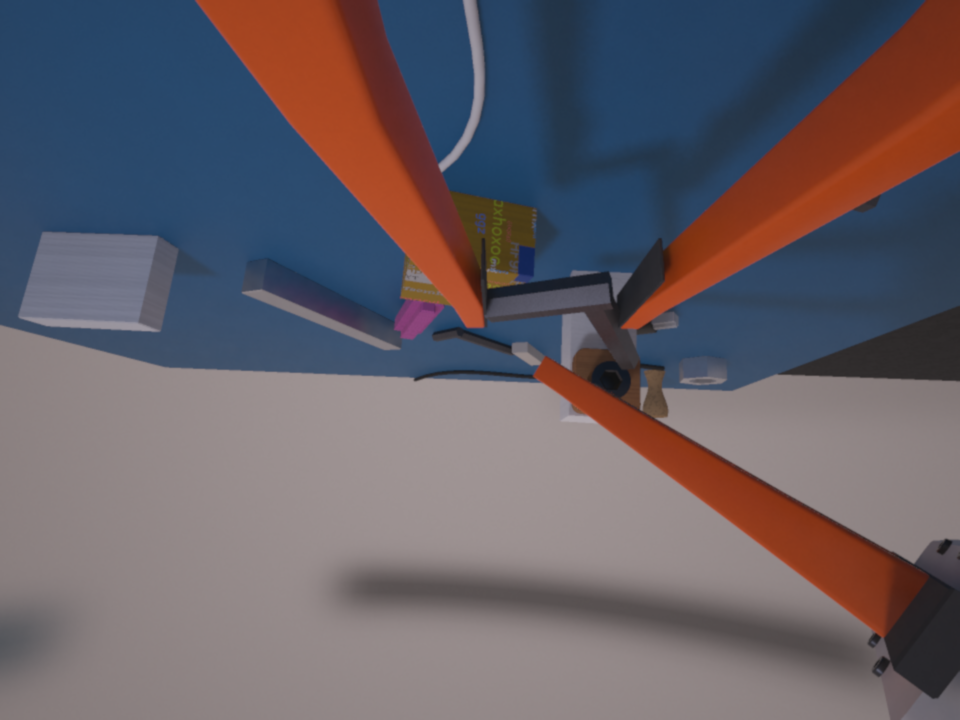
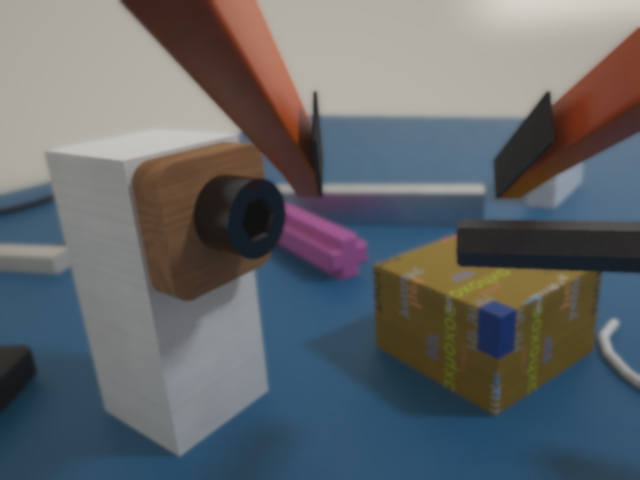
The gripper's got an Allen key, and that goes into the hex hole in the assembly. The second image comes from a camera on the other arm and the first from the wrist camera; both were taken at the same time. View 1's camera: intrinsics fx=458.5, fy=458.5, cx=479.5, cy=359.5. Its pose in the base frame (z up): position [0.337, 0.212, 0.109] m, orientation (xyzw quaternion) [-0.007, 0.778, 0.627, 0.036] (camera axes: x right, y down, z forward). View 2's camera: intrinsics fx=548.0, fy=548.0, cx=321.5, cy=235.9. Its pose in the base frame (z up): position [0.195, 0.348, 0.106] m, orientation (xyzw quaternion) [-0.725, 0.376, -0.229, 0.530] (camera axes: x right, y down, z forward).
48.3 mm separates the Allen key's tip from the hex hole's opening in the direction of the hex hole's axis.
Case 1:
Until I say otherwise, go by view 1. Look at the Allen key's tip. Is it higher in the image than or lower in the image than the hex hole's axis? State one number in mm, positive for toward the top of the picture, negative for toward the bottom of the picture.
-0.3
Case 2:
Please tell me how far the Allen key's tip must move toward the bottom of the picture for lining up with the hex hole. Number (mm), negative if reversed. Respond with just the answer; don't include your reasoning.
-0.3
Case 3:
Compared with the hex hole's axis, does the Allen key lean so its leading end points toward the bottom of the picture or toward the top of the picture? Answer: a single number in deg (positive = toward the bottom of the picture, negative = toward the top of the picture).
0.8
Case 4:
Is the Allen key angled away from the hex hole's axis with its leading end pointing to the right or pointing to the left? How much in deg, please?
Right, 21.7 degrees
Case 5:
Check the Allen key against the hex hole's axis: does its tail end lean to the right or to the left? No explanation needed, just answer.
Left
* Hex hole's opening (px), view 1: (611, 379)
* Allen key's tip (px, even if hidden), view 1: (627, 359)
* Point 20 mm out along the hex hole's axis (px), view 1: (621, 372)
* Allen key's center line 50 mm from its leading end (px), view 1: (608, 324)
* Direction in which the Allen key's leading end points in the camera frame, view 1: [0.40, 0.21, 0.89]
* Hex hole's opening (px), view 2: (258, 219)
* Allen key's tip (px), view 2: (457, 242)
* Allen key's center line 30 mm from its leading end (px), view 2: (631, 247)
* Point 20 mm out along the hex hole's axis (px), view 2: (324, 231)
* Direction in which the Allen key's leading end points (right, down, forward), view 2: [-0.96, -0.02, 0.29]
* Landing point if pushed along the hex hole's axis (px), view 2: (273, 210)
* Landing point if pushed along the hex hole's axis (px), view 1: (600, 380)
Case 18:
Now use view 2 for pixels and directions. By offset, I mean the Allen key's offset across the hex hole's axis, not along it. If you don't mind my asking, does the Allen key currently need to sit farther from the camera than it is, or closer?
closer
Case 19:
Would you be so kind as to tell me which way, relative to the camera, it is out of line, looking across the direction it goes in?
Away from the camera
